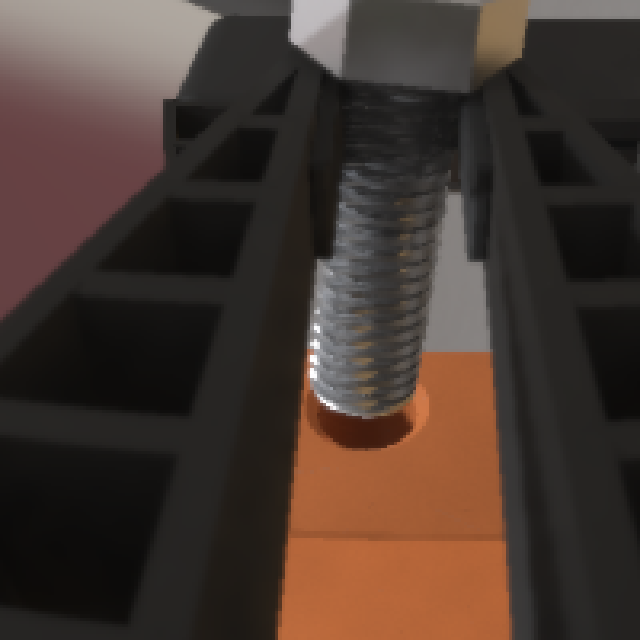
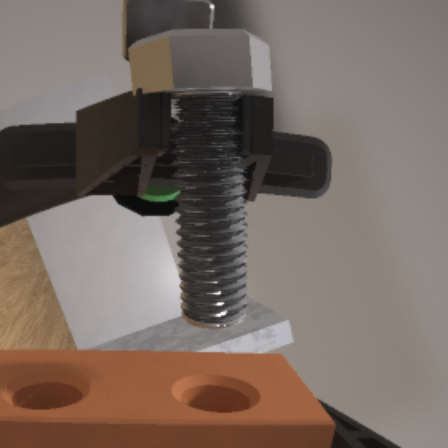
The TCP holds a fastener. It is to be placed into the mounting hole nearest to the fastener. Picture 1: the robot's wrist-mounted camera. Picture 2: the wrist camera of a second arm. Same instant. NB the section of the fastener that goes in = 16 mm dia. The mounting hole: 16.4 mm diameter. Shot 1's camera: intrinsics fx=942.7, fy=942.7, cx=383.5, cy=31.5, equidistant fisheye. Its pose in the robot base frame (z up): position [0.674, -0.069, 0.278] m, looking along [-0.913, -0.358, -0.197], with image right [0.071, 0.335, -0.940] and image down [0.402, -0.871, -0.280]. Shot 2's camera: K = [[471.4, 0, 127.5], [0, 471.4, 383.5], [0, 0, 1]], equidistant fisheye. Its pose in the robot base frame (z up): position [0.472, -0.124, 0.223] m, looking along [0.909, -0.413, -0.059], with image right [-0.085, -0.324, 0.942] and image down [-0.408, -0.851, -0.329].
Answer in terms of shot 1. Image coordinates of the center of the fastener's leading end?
(363, 386)
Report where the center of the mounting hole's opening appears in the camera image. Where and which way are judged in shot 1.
(367, 405)
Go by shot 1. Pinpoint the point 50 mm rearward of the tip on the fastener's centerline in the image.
(403, 61)
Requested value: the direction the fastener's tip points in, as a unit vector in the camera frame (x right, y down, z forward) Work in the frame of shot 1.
[-0.11, 0.96, 0.27]
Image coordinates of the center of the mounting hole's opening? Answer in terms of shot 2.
(216, 391)
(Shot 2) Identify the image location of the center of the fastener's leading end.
(214, 315)
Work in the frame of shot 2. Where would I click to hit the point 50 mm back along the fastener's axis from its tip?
(204, 96)
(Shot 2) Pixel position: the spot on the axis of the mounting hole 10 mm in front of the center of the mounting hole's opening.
(219, 350)
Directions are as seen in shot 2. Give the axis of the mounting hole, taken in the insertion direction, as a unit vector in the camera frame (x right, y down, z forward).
[-0.01, 0.91, 0.41]
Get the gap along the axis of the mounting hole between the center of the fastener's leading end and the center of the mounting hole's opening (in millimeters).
15.1 mm
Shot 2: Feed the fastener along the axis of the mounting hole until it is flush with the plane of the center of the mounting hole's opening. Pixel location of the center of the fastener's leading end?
(209, 374)
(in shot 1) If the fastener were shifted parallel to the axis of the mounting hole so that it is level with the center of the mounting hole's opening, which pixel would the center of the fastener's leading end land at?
(364, 452)
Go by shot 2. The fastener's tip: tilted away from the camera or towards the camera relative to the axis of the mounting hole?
Away
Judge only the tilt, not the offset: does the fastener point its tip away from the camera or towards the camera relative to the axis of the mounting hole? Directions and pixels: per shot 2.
Away
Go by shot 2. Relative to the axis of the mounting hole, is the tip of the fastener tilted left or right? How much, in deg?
Right, 5°
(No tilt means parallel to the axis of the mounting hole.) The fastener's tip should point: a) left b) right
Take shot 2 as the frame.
a
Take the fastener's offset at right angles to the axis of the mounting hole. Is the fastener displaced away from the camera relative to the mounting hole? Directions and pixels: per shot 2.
Yes
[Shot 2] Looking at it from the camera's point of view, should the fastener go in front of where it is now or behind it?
front
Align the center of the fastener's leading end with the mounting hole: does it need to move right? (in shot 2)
Yes
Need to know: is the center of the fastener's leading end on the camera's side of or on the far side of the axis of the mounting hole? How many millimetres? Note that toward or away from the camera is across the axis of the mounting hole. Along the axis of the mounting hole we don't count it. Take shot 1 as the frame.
Camera's side, 10.3 mm
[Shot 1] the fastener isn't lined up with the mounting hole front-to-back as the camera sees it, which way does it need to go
back, away from the camera
